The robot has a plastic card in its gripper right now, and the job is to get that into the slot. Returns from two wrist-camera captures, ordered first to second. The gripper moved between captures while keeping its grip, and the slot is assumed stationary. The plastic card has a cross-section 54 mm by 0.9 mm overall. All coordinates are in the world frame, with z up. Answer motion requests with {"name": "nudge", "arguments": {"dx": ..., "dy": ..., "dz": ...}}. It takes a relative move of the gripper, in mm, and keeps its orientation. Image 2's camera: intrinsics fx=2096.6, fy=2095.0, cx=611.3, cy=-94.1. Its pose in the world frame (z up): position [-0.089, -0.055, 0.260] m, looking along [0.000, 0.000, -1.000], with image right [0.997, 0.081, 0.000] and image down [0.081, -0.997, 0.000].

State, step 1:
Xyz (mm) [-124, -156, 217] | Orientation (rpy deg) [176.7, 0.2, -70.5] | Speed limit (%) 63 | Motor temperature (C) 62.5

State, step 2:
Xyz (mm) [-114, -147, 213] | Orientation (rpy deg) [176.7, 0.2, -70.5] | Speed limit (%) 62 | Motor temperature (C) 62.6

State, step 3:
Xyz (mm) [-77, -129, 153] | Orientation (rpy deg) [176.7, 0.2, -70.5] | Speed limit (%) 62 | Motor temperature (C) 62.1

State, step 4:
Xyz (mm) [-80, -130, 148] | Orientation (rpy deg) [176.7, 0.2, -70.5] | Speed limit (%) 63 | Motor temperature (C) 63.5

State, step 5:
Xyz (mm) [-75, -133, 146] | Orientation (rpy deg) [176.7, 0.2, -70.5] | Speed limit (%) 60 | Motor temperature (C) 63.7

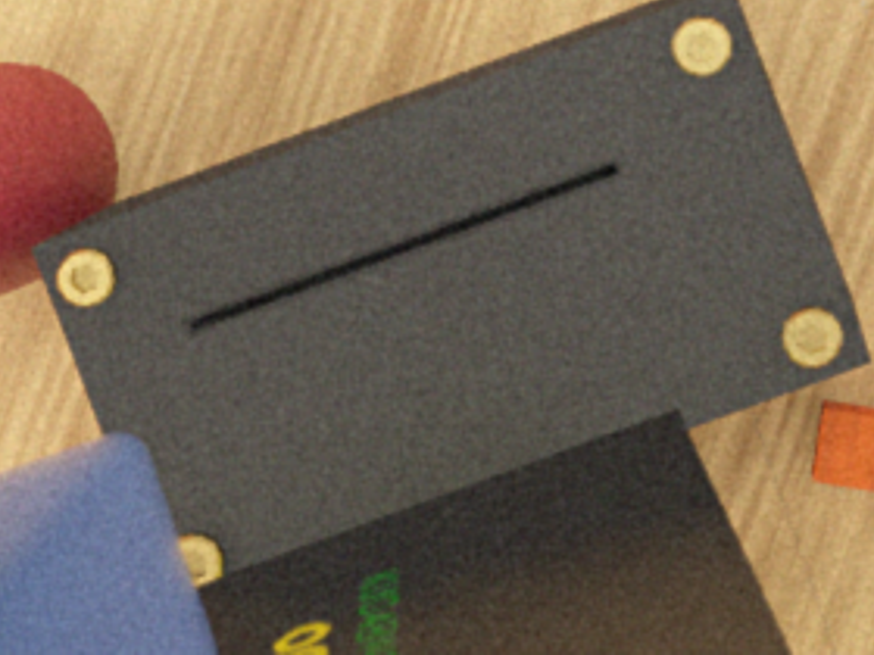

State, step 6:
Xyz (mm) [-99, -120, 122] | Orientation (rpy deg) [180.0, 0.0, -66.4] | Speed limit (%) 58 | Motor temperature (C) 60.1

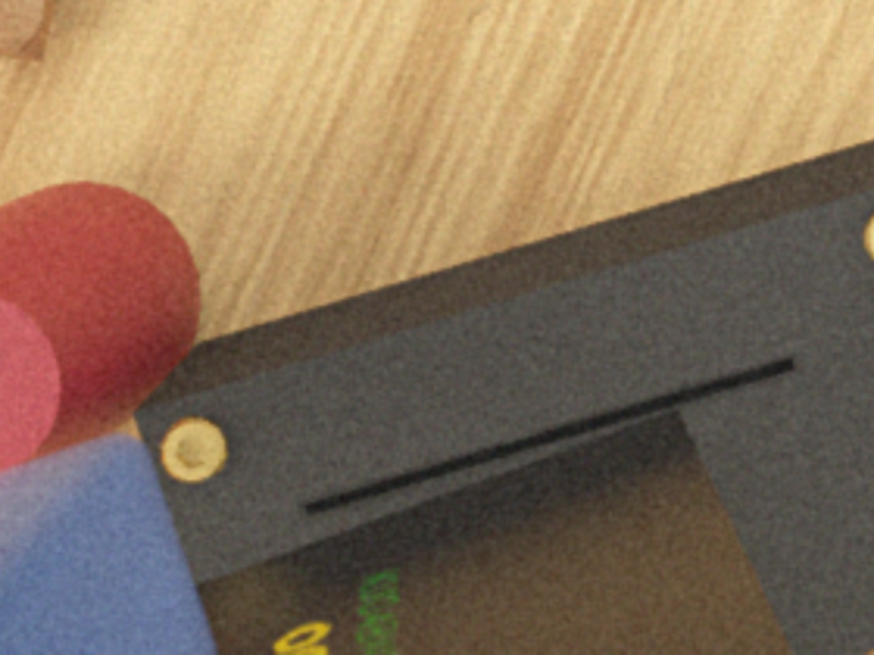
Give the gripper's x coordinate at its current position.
-99
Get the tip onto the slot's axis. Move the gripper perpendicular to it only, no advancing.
{"name": "nudge", "arguments": {"dx": 12, "dy": 4, "dz": 0}}
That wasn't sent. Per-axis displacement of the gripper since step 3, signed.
[-22, 9, -31]
